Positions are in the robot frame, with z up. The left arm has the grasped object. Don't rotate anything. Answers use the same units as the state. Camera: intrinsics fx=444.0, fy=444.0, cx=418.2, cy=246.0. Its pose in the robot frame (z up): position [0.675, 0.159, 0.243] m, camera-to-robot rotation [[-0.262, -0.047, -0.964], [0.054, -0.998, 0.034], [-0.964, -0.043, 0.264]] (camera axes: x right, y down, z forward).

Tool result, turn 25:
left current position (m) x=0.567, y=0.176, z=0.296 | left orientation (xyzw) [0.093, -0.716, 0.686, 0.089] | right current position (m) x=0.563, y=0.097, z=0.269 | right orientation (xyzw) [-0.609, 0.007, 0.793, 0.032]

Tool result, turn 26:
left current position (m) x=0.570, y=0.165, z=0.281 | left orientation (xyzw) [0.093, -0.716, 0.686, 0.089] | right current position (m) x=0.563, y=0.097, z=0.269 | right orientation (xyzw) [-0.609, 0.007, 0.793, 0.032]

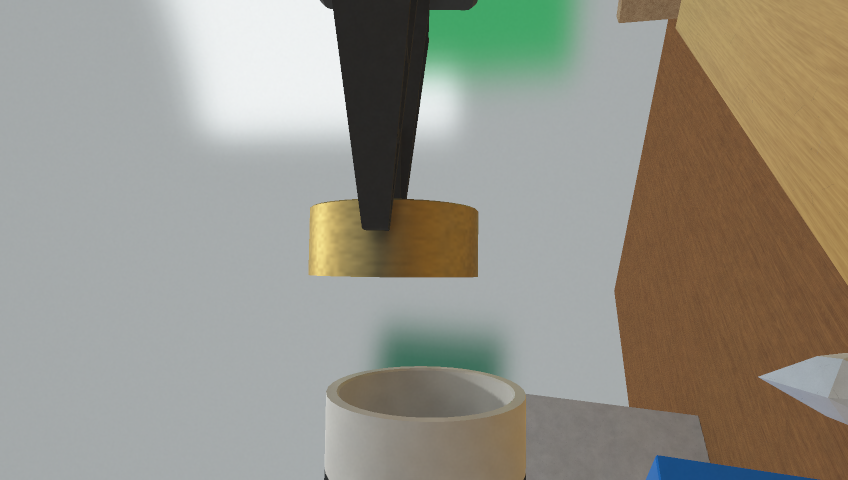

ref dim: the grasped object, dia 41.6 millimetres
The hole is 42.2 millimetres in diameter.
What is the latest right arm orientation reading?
[-0.609, 0.007, 0.793, 0.032]

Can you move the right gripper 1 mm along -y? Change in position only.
x=0.000, y=-0.001, z=0.000

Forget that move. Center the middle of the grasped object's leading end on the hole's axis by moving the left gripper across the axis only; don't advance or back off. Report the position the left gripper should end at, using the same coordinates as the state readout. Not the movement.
x=0.568, y=0.165, z=0.273
